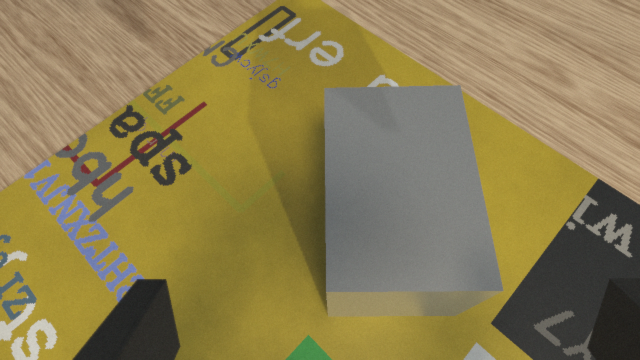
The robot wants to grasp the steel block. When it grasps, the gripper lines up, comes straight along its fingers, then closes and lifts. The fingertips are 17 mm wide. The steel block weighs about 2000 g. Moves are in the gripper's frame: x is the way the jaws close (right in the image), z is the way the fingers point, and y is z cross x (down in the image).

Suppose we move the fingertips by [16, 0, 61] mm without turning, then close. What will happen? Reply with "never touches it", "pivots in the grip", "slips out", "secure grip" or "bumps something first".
slips out

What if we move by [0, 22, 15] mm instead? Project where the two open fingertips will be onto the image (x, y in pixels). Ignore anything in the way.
[209, 339] and [537, 340]

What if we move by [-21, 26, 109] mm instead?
[222, 197] and [396, 196]

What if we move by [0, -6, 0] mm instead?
[168, 288] and [605, 288]

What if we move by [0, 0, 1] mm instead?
[176, 311] and [596, 312]

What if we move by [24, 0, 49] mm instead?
[305, 204] and [577, 203]
